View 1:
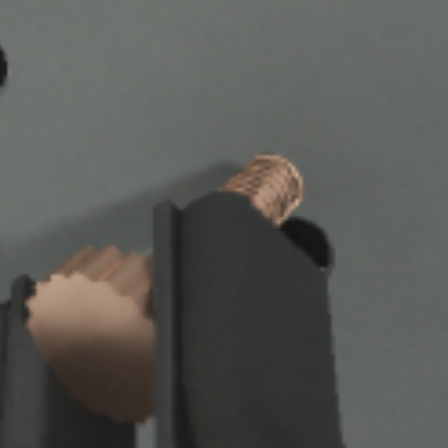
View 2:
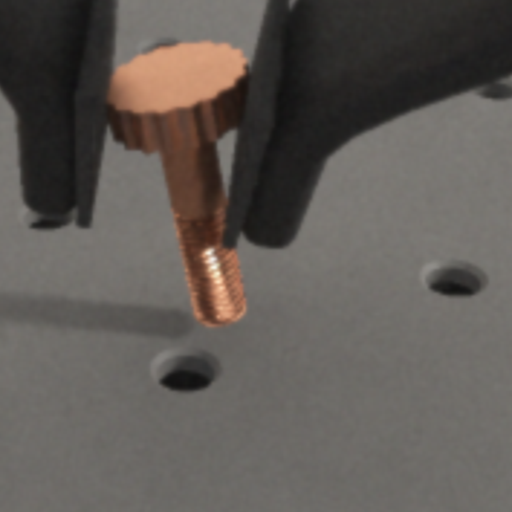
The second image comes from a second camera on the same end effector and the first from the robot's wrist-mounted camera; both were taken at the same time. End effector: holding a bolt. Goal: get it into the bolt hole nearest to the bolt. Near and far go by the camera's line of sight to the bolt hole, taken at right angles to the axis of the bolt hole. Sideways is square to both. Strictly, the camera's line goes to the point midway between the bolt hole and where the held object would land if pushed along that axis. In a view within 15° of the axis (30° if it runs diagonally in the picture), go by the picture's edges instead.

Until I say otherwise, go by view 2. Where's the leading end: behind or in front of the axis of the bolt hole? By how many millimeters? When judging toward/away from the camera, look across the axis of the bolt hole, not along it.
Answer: Behind, 7.5 mm

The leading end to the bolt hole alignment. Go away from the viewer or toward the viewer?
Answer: Toward

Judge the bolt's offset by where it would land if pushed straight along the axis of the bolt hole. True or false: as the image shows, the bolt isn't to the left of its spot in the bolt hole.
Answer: True

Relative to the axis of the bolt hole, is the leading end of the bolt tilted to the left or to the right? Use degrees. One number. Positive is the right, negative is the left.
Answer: 11.6

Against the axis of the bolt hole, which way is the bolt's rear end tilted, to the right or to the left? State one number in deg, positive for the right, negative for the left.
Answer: -11.6
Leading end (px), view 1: (276, 181)
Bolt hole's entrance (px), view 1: (294, 253)
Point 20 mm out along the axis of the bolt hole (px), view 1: (217, 356)
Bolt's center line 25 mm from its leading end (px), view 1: (122, 328)
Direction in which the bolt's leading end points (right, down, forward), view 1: [0.58, -0.59, 0.57]
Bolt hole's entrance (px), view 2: (185, 368)
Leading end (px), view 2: (220, 312)
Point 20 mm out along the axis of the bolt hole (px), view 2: (190, 208)
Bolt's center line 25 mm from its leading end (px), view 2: (179, 107)
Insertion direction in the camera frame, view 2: [0.03, 0.72, 0.69]
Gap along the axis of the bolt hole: 2.3 mm
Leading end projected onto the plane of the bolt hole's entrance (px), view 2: (219, 328)
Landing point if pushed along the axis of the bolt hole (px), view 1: (284, 171)

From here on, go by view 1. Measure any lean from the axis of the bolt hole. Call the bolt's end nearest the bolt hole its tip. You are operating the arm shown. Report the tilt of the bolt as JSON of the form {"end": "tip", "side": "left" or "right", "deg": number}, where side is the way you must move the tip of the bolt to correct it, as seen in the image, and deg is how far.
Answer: {"end": "tip", "side": "left", "deg": 4.4}

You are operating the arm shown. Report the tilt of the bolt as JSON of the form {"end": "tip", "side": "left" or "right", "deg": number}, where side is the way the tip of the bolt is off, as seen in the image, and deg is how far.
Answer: {"end": "tip", "side": "right", "deg": 4.4}
